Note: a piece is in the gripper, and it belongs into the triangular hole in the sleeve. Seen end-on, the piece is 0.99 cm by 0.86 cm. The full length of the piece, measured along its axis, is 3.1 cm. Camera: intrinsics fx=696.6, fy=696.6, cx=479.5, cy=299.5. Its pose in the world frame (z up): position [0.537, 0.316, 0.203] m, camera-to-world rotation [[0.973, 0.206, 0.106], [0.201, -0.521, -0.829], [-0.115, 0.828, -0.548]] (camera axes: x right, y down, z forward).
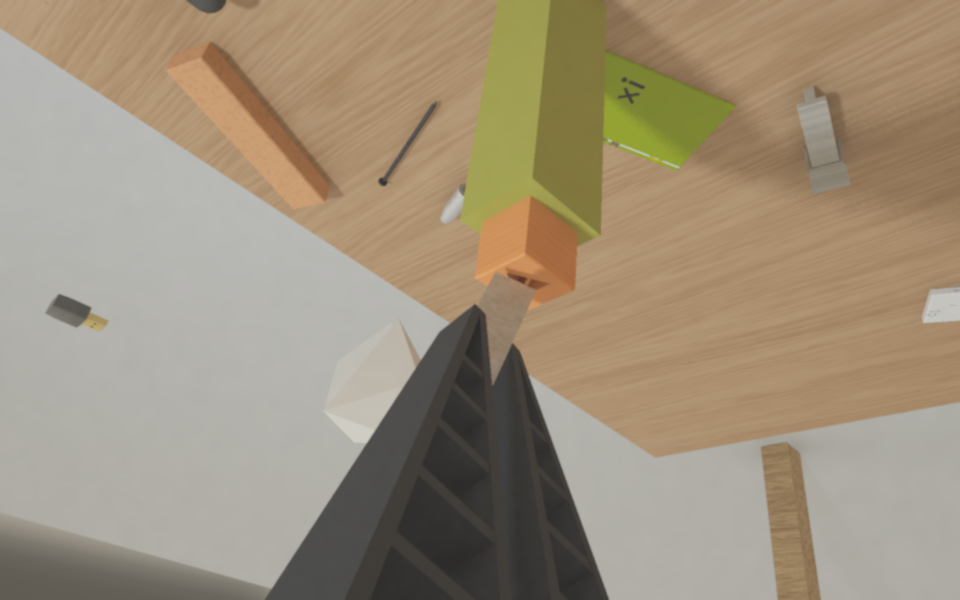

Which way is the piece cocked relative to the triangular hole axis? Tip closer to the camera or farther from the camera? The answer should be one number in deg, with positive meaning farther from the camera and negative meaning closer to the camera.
14
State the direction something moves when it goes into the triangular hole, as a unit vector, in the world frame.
[0.00, 0.00, -1.00]
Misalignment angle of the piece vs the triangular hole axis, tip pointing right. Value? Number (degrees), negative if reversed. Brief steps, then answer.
Tip at (512, 289)
10 mm back along its center line: (497, 318)
If it were straight, that would be at (508, 327)
The difference has a component of 11.0 px left
At about 4.66 px/mm, that's 11.0 / 4.66 = 2.4 mm
Its tail end leans asin(2.4 / 10) = 14° that way, so its tip points right
Answer: 14
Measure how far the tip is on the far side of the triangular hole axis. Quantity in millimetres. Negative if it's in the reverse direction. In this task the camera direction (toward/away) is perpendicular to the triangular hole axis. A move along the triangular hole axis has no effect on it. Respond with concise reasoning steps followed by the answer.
Tip at (512, 289), triangular hole at (524, 285)
Gap along the axis ≈ 4.2 mm
Pushed straight in, it lands at (513, 274)
Its miss has a component of 9.9 px closer to the camera
Scale that way ≈ 2.52 px/mm
Offset = 9.9 / 2.52 = 3.9 mm
Answer: -3.9
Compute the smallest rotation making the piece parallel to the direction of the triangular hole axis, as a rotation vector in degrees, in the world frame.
[11, 16, 0]
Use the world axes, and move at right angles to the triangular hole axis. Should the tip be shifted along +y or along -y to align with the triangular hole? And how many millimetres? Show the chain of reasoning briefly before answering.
Move right ≈ 2.7 mm, along [0.98, 0.19, 0.00]
Move farther from the camera ≈ 3.9 mm, along [0.19, -0.98, 0.00]
y: 2.7 × 0.19 + 3.9 × -0.98 = -3.3 mm
Answer: 3.3 mm -y
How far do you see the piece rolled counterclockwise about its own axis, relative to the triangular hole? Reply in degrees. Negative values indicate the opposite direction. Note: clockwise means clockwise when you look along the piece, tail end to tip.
2
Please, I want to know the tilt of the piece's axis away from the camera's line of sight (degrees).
43
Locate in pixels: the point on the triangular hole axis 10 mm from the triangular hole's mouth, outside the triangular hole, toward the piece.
(520, 321)
